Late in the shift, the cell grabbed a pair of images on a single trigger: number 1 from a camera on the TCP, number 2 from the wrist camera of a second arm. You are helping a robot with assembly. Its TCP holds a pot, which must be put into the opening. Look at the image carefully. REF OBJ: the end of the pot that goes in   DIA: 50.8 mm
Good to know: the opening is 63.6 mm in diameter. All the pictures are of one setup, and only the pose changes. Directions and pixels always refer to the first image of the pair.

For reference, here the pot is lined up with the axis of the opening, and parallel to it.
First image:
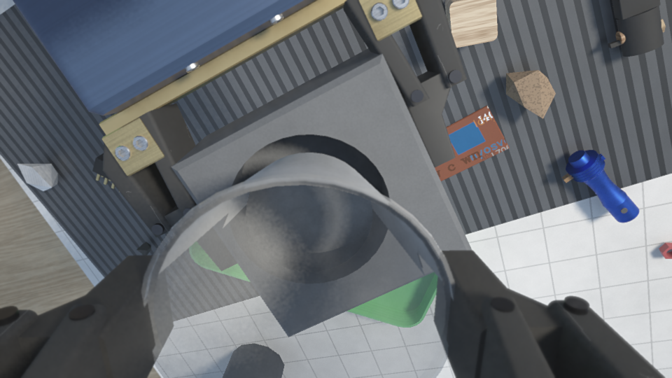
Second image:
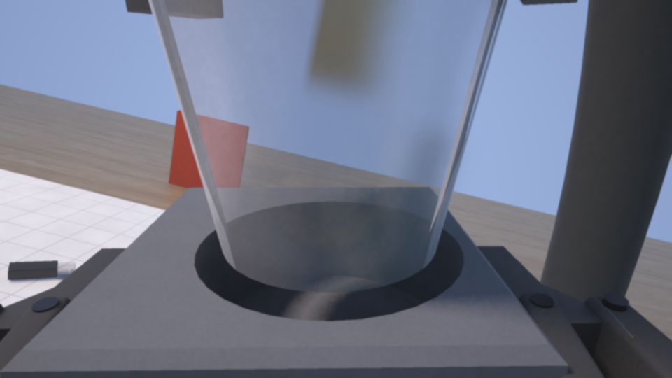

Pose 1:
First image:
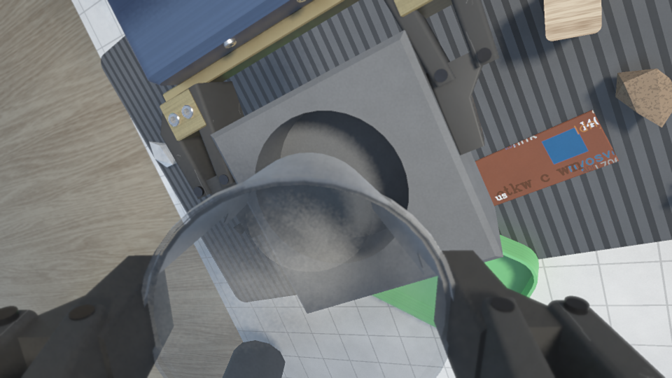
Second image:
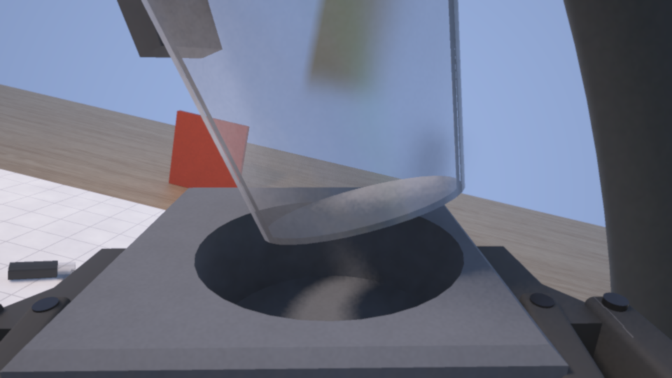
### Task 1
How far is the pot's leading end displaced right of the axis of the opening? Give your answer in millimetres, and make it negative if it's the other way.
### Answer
-5.0

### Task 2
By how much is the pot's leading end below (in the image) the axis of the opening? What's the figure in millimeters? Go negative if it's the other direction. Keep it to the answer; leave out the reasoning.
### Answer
7.9

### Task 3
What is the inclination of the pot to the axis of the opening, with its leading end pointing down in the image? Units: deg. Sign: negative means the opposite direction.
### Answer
-1

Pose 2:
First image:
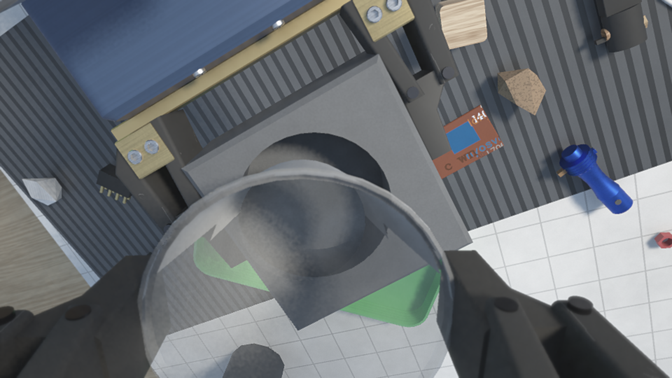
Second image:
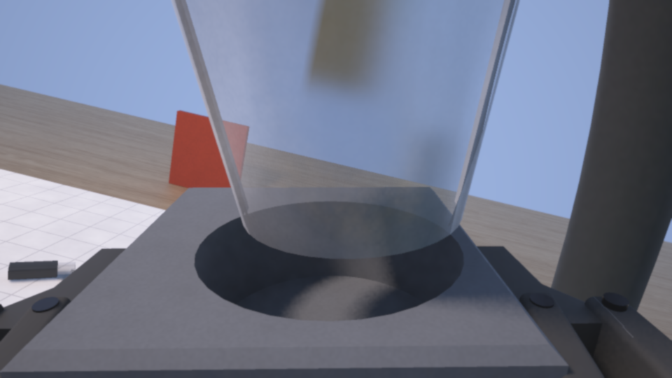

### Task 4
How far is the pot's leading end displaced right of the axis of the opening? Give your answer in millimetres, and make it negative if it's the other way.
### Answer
-4.6

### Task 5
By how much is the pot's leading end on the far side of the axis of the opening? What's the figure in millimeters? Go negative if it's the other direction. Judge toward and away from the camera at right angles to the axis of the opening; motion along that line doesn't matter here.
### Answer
2.3

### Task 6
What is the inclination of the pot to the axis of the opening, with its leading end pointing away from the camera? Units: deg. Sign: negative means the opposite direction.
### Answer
2

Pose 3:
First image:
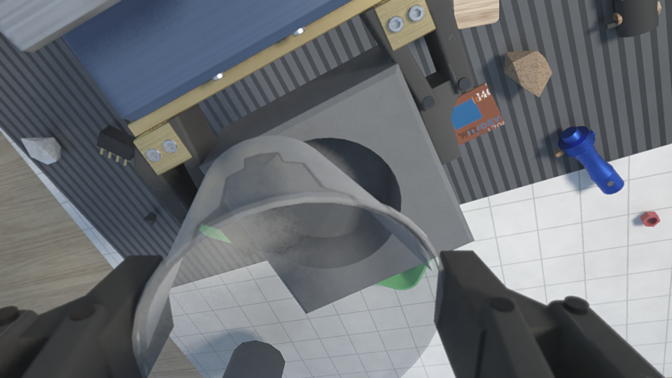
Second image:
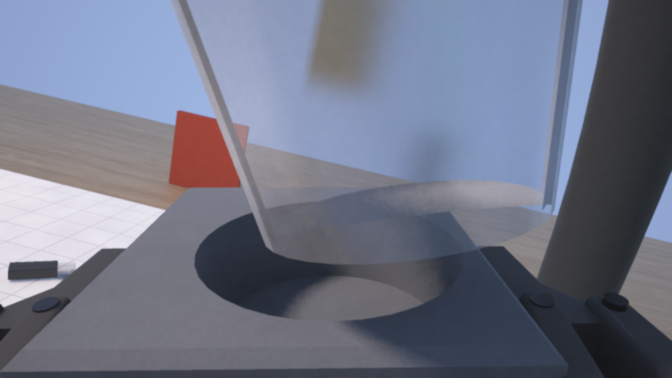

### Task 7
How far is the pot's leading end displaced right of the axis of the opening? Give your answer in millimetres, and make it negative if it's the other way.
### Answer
-22.8

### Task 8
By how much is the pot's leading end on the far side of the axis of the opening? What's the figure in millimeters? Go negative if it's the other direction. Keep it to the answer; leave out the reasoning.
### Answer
-12.1

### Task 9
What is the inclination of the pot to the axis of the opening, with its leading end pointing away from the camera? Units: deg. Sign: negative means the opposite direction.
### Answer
-2
